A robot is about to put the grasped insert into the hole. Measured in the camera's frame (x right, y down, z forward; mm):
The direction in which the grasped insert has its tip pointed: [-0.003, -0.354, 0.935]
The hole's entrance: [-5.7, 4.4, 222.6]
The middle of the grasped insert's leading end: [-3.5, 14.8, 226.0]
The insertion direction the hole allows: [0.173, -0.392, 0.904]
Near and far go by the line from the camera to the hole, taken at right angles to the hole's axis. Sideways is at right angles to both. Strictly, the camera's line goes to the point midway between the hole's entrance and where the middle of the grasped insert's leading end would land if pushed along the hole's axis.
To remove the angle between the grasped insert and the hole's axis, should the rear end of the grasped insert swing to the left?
Yes
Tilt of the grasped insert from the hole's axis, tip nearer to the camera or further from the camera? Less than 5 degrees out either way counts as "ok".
Further
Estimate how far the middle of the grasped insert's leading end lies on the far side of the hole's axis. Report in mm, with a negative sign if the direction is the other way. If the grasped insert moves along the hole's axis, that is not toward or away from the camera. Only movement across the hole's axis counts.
9.2
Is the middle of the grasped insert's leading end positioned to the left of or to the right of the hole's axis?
Right
